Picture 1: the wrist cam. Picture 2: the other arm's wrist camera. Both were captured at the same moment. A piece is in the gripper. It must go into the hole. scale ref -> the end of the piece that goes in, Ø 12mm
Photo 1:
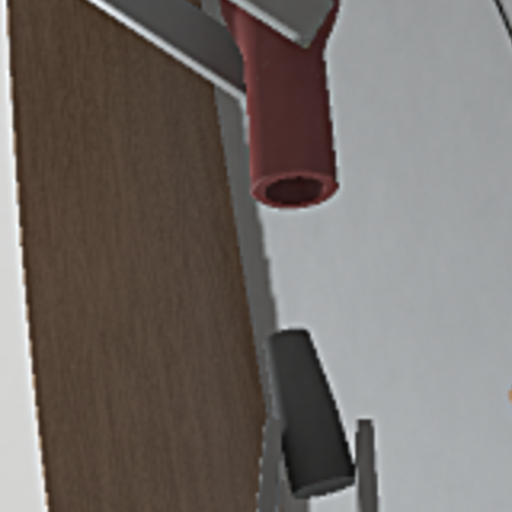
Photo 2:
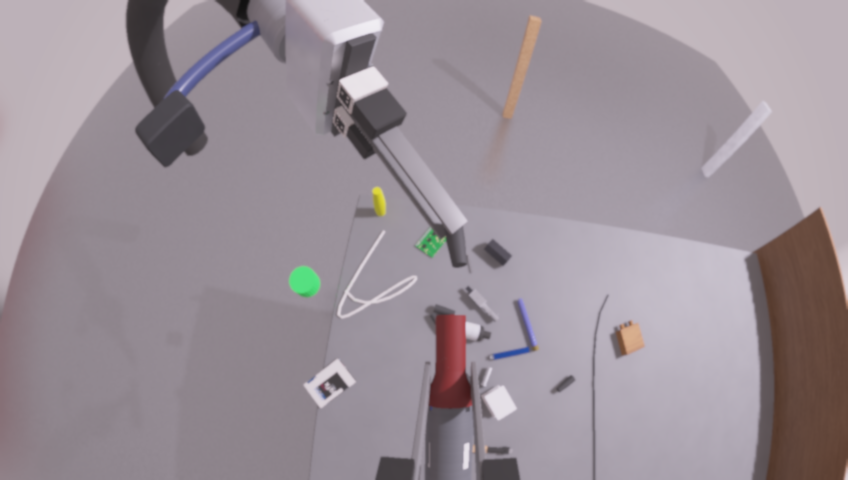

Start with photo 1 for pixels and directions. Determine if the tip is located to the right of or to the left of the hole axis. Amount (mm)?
3.7 mm left
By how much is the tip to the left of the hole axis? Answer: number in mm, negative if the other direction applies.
3.7
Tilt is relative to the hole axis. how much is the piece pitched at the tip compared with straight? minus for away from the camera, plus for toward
-4°
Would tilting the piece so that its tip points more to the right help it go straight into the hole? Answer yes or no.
yes
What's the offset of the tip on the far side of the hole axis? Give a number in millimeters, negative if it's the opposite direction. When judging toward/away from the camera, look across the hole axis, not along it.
4.1
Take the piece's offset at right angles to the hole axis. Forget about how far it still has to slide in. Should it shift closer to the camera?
Yes
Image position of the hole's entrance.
(295, 191)
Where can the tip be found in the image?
(286, 337)
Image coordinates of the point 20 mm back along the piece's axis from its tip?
(310, 431)
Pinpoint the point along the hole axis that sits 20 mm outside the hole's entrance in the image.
(301, 281)
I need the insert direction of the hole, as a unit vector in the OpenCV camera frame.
[-0.04, -0.81, 0.59]
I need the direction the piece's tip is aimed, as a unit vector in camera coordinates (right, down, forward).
[-0.21, -0.75, 0.63]
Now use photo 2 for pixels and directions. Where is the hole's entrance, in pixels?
(450, 315)
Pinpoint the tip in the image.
(459, 265)
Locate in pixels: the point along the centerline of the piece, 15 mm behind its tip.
(456, 242)
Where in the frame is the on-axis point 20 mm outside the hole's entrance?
(450, 282)
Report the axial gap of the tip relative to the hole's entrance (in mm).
30.2
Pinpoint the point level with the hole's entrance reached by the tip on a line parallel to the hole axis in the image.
(459, 315)
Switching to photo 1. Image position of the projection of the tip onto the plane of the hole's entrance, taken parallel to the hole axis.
(277, 201)
